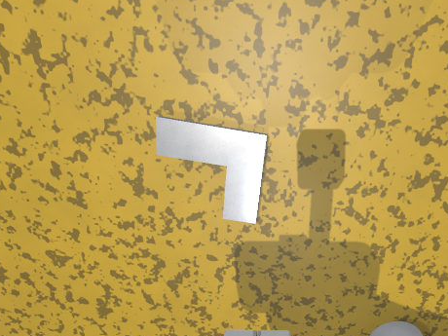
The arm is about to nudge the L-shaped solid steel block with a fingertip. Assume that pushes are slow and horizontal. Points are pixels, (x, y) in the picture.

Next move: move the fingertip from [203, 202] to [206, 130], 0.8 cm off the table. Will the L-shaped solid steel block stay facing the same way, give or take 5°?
No.
